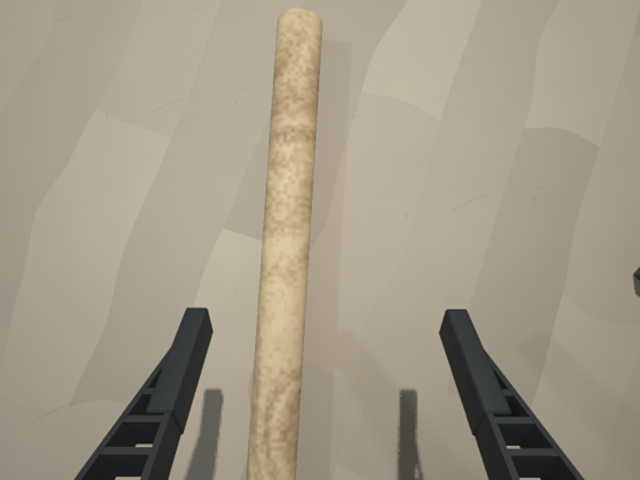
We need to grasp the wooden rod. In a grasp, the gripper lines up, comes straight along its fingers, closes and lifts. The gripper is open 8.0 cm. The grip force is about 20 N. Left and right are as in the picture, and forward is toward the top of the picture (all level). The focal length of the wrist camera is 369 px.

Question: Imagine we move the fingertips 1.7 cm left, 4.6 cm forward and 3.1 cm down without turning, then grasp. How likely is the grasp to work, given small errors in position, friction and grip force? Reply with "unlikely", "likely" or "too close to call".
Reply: too close to call
